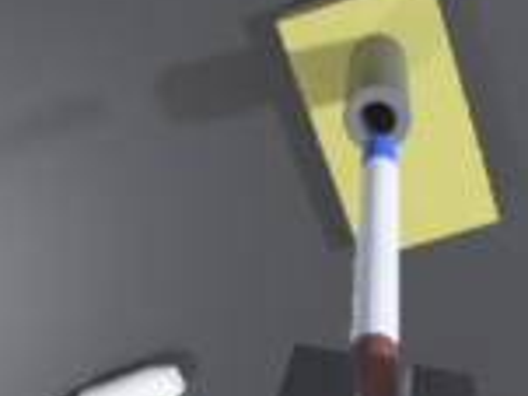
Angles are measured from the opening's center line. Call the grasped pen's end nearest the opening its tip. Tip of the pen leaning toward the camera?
Yes

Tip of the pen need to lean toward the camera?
No

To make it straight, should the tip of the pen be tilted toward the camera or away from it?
The tip should be tilted 10° away from the camera.

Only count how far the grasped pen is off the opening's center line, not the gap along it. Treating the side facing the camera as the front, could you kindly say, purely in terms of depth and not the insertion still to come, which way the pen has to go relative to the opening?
Toward the back
